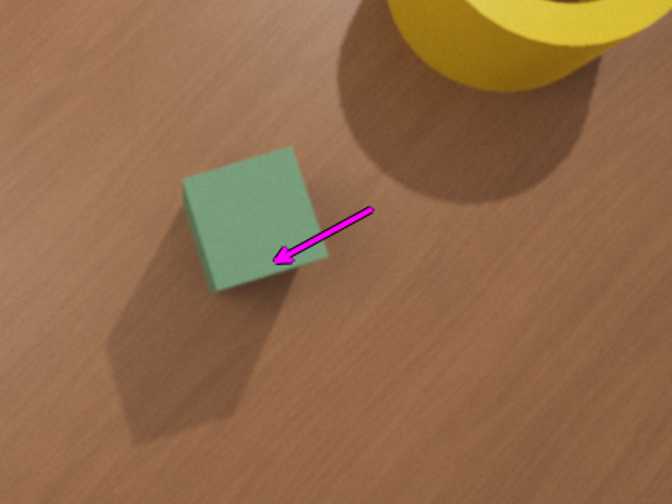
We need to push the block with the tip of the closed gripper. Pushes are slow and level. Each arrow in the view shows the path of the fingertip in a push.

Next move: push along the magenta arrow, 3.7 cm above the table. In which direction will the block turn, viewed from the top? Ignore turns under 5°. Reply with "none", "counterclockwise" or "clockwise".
clockwise
